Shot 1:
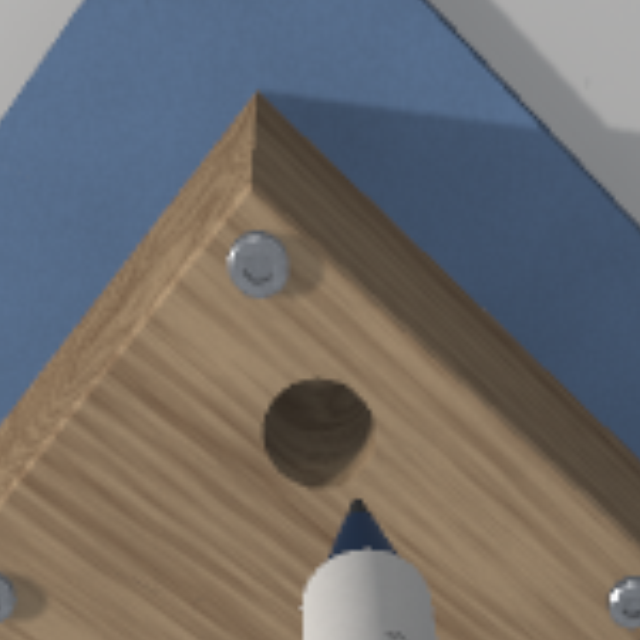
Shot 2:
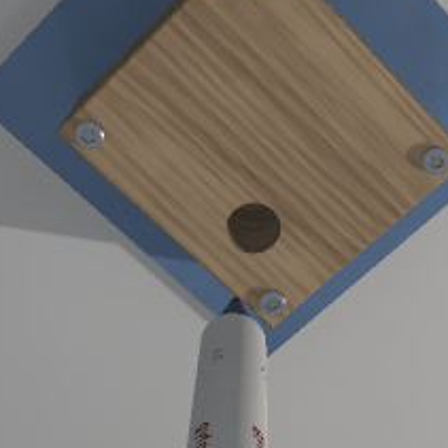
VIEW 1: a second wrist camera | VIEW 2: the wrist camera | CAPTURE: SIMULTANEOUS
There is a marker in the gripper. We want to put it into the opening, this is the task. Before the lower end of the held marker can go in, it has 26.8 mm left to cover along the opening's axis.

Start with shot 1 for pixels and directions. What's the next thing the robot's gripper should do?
Swing the marker's back end 2° nearer to the camera, pivoting on its leading end. Move the marker 3.9 mm to the left and 4.9 mm further from the camera. Then slide it straight in.

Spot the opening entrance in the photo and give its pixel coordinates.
(319, 435)

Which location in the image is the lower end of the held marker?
(357, 503)

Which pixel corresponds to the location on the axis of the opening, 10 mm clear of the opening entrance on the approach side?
(319, 475)

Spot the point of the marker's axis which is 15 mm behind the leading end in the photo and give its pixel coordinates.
(364, 583)

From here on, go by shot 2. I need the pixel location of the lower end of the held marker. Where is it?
(235, 299)

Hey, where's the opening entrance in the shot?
(253, 228)

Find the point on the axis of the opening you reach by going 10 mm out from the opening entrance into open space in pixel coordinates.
(254, 245)

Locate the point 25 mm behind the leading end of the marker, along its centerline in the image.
(232, 357)

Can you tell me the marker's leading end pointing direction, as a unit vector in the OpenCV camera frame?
[0.00, -0.33, 0.94]

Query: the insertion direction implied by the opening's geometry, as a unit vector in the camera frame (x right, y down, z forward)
[-0.02, -0.37, 0.93]

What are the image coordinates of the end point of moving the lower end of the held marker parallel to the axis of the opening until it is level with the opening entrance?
(235, 246)

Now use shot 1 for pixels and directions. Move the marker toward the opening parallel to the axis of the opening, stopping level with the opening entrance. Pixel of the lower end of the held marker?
(353, 392)

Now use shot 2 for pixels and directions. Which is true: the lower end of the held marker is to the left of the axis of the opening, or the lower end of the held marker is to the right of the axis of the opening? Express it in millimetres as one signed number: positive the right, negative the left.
-4.3
